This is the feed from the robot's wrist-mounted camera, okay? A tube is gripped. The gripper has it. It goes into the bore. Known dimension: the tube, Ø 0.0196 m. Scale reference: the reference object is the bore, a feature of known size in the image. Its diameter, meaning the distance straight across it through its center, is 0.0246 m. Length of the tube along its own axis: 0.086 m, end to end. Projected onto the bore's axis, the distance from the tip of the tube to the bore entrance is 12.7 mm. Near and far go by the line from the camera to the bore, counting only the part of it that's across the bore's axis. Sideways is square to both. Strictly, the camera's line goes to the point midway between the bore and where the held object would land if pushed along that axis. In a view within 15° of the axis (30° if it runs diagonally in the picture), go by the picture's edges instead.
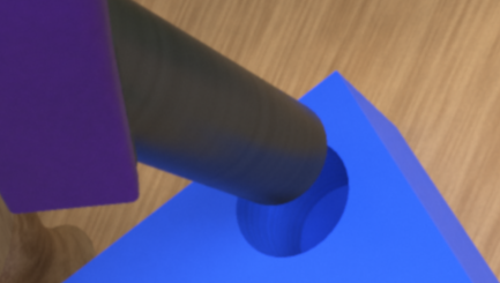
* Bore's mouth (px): (289,197)
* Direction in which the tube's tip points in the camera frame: [0.66, 0.12, 0.74]

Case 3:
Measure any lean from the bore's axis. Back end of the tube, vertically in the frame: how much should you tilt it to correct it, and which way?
5°, up
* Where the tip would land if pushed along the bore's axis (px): (309,175)
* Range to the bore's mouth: 14.9 cm

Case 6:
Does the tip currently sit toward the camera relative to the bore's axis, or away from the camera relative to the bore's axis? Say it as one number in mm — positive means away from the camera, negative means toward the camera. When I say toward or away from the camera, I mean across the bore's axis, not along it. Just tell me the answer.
-1

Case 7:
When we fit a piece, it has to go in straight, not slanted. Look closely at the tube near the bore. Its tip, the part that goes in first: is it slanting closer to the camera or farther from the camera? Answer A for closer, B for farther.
B

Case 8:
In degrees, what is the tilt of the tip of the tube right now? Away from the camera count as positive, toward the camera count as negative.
+7°
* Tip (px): (276,152)
